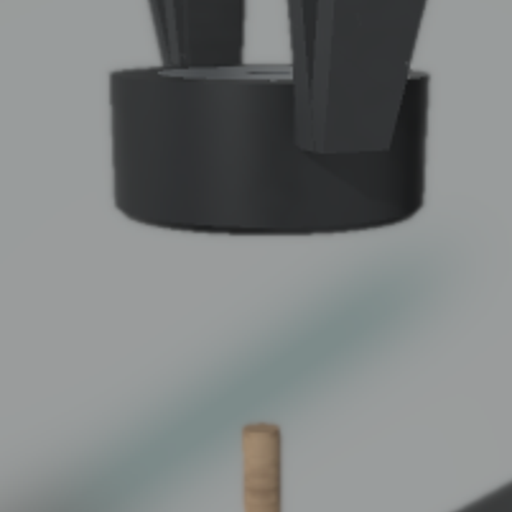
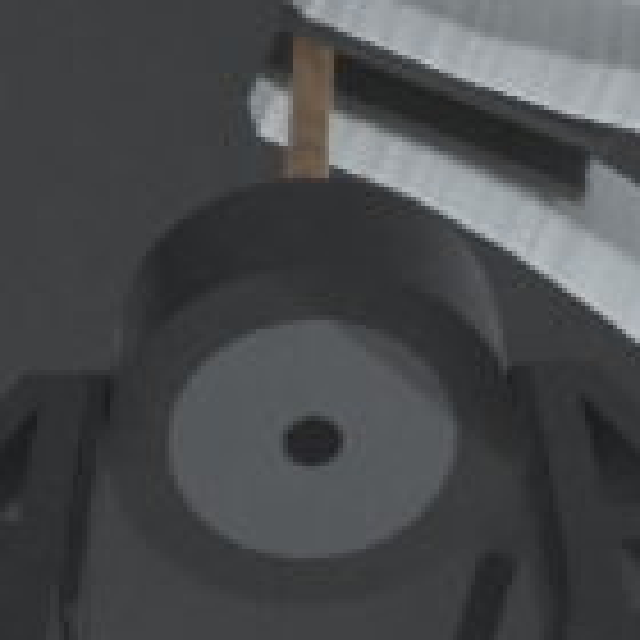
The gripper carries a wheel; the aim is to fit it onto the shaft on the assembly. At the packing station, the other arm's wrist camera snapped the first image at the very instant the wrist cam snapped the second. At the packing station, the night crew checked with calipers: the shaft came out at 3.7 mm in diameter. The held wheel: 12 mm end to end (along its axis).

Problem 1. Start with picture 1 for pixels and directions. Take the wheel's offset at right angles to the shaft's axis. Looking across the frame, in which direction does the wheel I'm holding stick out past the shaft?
To the right.

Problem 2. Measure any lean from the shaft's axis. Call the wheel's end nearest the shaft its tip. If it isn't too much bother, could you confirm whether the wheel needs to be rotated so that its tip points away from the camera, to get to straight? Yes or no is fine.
No

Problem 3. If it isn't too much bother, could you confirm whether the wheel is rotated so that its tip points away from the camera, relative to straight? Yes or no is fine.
Yes

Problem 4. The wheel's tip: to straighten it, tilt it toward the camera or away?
Toward, by 3°.
